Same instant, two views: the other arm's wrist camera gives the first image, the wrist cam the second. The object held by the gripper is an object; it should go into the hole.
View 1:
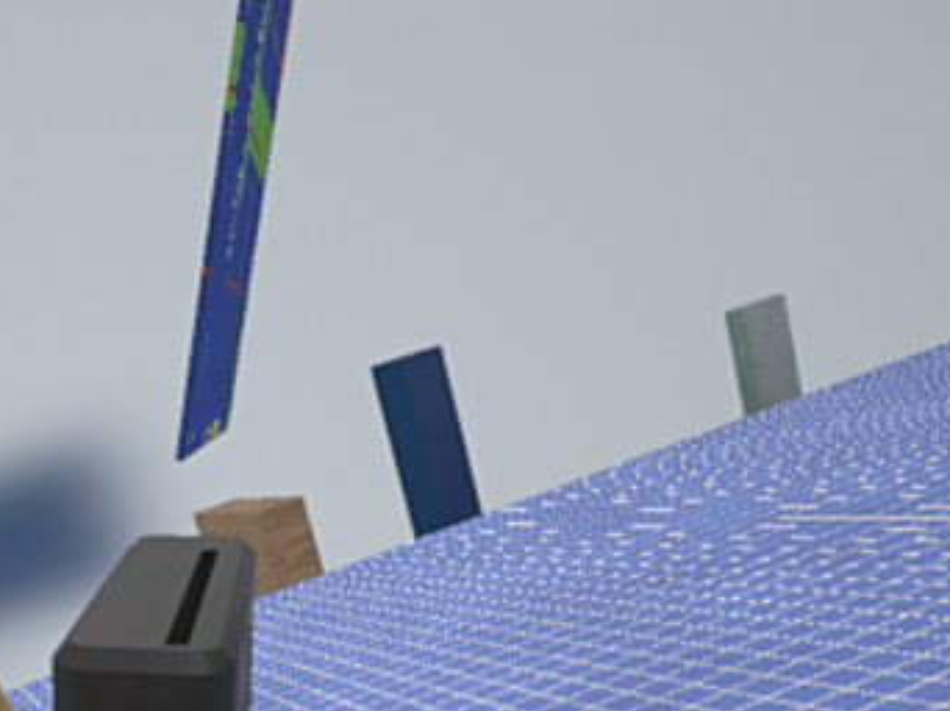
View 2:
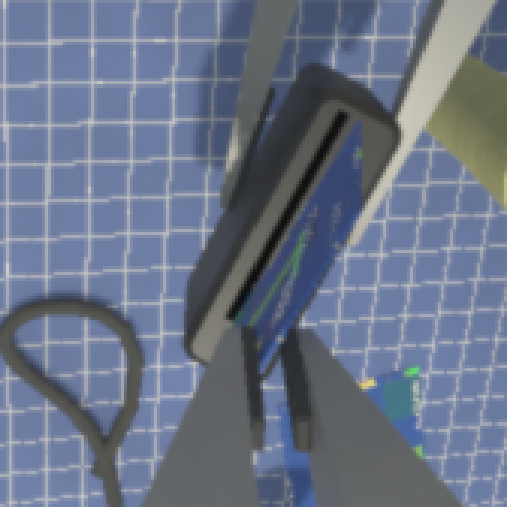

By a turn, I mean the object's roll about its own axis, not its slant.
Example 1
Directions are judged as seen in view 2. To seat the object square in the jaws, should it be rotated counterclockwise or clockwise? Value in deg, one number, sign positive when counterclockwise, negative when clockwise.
29.5
